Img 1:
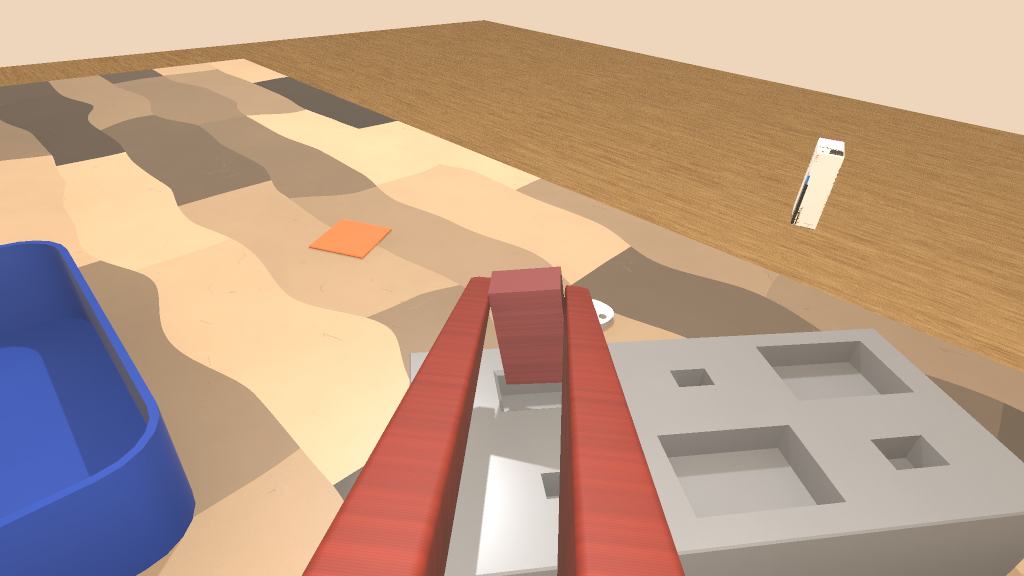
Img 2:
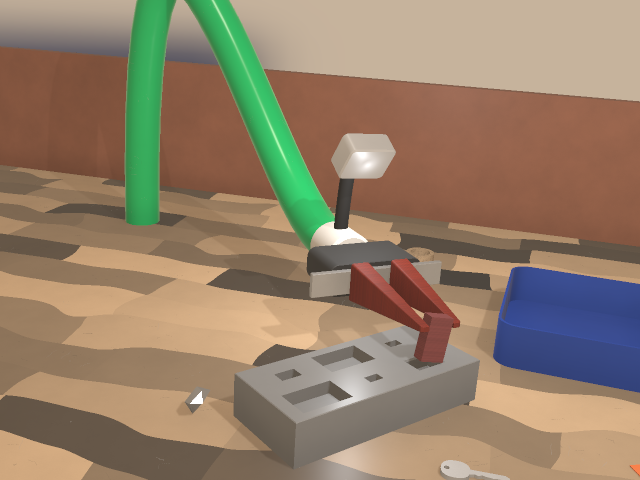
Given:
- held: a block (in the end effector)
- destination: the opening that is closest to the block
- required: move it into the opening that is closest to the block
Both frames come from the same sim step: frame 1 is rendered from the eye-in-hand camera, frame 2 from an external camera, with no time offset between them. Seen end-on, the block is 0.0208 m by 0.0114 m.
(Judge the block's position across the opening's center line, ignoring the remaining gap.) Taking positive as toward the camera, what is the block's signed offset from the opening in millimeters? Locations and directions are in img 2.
+3 mm
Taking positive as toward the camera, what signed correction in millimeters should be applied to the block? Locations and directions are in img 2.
-3 mm
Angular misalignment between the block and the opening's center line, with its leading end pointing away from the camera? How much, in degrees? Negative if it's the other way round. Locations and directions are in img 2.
-9
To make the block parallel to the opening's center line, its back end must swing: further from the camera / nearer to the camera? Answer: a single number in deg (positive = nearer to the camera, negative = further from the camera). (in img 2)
9
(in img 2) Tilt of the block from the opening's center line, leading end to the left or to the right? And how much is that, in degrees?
Left, 8 degrees
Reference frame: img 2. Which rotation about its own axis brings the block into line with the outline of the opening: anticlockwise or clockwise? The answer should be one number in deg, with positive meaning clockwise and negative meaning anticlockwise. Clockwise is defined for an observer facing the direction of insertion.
-14
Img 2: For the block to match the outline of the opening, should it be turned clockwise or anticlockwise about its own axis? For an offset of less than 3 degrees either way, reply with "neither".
Anticlockwise
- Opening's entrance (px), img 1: [539, 387]
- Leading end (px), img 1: [538, 371]
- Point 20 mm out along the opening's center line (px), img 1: [545, 340]
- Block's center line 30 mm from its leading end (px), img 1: [528, 299]
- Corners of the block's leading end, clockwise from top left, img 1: [509, 360], [570, 357], [570, 382], [506, 384]
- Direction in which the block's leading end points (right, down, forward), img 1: [0.14, 0.80, 0.58]
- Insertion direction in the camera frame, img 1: [-0.06, 0.83, 0.55]
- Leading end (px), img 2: [428, 359]
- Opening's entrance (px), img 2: [424, 361]
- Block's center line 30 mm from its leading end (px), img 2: [437, 324]
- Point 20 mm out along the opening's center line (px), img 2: [426, 338]
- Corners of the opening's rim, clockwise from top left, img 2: [405, 361], [428, 353], [443, 361], [419, 369]
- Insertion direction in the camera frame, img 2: [-0.06, 0.95, 0.31]
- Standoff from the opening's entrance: 4 mm
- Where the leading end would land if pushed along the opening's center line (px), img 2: [427, 363]
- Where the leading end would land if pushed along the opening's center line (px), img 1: [537, 379]
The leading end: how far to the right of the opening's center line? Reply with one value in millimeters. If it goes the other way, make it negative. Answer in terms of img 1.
-1
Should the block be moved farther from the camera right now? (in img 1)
No
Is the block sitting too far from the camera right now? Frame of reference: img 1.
Yes
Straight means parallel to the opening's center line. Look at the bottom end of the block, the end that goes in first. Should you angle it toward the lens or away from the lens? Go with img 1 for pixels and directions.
toward
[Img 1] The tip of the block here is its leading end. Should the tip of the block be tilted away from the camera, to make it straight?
No
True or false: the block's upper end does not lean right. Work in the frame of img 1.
true
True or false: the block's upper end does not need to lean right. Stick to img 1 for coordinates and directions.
false
